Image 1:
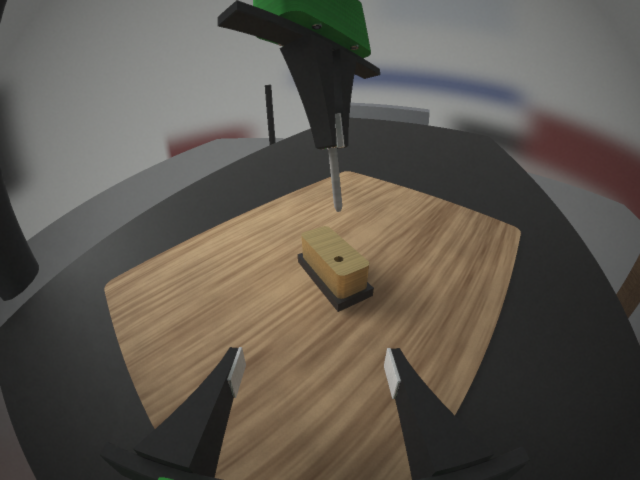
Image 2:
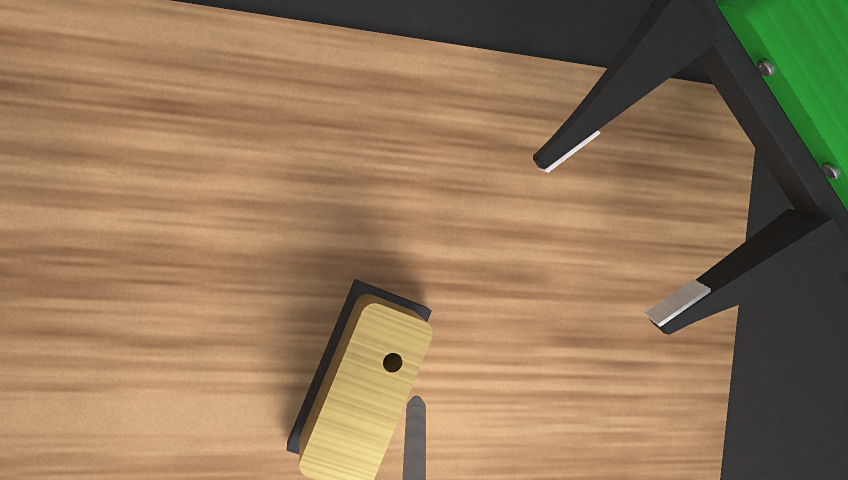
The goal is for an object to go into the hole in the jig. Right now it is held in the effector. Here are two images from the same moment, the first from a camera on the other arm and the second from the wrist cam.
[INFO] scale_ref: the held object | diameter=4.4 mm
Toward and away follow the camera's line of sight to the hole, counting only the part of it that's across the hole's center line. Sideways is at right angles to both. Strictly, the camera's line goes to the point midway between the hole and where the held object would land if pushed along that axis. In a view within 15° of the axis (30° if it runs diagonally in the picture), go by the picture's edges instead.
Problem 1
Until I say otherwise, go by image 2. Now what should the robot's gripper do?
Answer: Tilt the object's back end 18° right and 8° towards the camera, pivoting on its tip. Then push it straight in.
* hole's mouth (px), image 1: (338, 259)
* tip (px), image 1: (338, 211)
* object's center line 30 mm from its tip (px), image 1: (333, 154)
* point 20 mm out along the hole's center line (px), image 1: (339, 230)
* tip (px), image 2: (416, 400)
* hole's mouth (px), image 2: (392, 362)
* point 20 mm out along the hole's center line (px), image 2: (405, 384)
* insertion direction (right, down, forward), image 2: [-0.22, -0.06, 0.97]
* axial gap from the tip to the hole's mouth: 31.7 mm
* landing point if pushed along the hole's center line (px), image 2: (394, 363)
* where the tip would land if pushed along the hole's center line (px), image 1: (338, 259)

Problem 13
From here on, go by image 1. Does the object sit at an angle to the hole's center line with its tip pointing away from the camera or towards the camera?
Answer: towards

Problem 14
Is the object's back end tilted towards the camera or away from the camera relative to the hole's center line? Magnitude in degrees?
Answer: away, 19°
